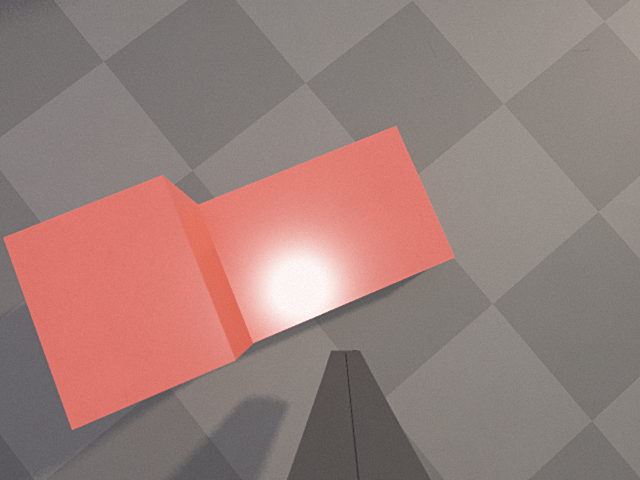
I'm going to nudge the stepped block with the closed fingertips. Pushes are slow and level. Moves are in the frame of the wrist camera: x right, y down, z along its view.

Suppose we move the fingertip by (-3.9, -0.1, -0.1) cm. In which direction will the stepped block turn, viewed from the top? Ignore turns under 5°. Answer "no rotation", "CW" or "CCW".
CW

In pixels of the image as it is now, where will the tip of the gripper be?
(185, 355)

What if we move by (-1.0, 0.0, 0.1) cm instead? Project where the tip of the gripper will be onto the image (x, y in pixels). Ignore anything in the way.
(304, 357)

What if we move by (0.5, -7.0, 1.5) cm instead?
(360, 93)
